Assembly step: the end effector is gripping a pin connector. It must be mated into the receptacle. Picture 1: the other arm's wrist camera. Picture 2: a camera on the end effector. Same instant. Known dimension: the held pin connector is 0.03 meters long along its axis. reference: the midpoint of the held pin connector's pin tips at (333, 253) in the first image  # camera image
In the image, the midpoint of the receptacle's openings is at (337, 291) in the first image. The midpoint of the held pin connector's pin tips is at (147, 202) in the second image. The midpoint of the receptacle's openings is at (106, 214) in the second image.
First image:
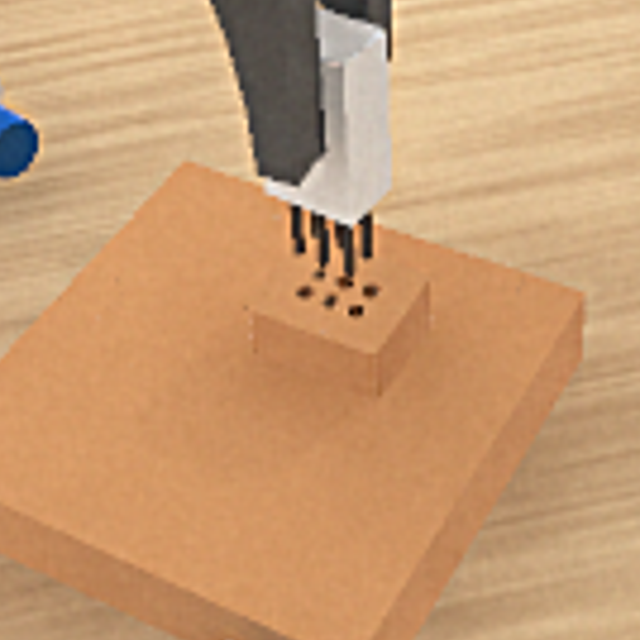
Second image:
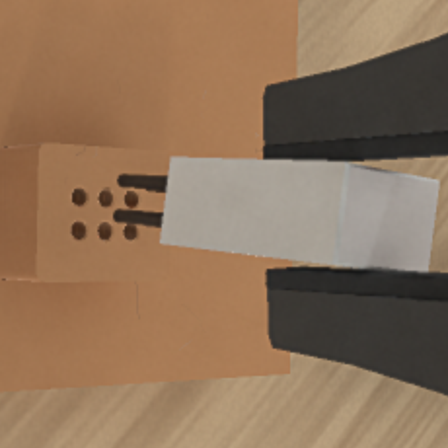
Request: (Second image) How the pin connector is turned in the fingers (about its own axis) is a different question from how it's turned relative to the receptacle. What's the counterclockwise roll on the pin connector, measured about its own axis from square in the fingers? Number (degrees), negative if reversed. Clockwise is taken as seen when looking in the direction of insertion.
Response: -8
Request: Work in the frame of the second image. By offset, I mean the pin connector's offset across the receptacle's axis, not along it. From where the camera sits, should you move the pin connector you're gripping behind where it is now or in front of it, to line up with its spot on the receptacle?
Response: Behind
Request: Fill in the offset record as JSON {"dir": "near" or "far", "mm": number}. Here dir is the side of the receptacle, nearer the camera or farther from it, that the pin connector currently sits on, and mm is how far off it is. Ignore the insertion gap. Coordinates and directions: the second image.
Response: {"dir": "near", "mm": 1}
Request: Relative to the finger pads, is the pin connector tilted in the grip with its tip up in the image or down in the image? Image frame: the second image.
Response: Up
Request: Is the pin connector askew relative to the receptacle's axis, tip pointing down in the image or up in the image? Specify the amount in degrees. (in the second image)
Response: Up, 4°
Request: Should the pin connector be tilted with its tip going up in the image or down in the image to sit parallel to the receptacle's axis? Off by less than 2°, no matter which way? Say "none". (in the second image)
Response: Down
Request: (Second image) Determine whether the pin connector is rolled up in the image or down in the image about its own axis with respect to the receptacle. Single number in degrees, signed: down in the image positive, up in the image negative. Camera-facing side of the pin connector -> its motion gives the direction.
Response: -5
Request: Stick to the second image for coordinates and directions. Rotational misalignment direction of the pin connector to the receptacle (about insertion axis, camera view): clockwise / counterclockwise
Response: clockwise
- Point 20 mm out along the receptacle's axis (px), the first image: (324, 164)
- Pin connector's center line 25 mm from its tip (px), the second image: (341, 217)
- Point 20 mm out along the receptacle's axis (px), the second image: (239, 213)
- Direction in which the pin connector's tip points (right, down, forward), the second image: [-0.54, -0.08, 0.84]
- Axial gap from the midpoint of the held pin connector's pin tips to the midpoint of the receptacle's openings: 8 mm
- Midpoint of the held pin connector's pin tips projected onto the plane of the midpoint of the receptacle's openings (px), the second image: (101, 203)
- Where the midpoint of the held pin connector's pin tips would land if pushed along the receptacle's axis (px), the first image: (338, 299)
